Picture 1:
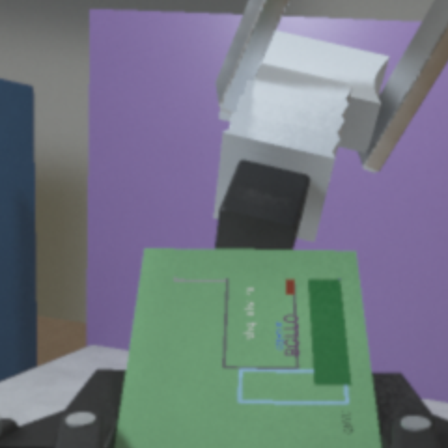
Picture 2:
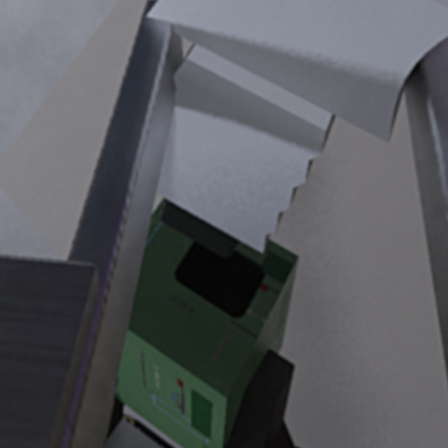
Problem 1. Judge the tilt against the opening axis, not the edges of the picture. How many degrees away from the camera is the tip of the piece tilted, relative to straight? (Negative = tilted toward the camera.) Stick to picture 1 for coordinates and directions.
-3°
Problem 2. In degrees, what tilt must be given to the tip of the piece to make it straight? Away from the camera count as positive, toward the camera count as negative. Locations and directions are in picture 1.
+3°
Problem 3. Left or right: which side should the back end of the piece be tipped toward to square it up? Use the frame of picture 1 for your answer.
Left
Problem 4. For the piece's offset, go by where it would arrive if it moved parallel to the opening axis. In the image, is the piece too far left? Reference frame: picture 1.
Yes
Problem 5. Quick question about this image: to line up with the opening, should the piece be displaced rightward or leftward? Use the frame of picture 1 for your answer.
It should be displaced rightward.
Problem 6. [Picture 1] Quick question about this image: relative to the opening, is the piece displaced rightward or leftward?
It's displaced leftward.
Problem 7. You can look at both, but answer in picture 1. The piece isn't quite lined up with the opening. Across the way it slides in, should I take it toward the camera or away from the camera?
away
